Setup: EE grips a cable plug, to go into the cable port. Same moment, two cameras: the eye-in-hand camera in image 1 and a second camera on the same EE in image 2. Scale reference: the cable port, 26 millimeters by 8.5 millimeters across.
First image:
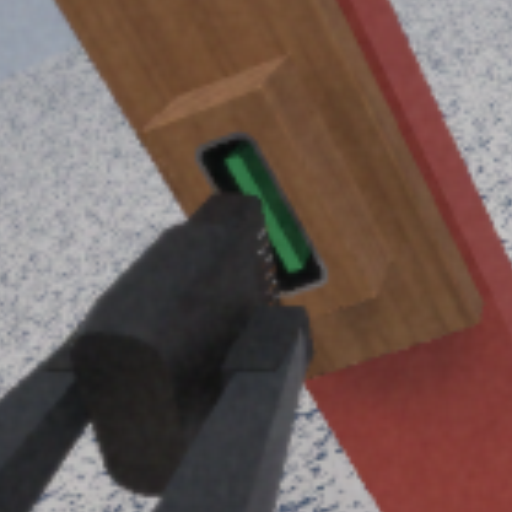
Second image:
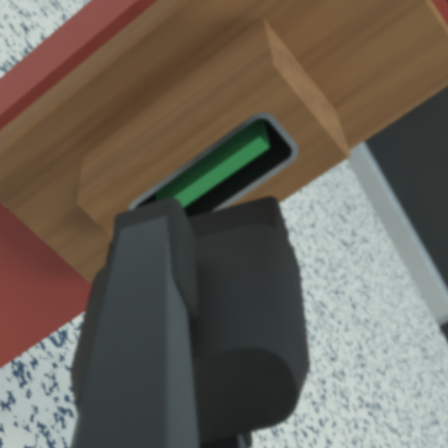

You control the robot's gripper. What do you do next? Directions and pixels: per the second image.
Swing the cable plug's tail end 4° to the right and 5° further from the camera, pivoting on its leading end. Roll it 20° anticlockwise, as seen from its tail end. Move the cable plug 2.5 mm to the right and 1.8 mm nearer to the camera. Then push it straight in.
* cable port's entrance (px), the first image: (263,217)
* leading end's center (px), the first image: (250,271)
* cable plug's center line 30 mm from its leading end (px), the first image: (158,388)
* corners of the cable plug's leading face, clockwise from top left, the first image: (207,191), (261,193), (290,345), (239,342)
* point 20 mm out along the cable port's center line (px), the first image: (224,276)
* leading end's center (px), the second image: (198,239)
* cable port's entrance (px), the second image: (211,182)
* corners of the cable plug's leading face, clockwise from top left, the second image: (106,239), (276,192), (291,240), (126,283)
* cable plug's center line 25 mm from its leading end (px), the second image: (190,342)
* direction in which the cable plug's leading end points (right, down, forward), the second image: [0.07, -0.55, 0.83]
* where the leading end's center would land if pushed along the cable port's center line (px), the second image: (195,193)
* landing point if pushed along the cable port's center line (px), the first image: (273,234)
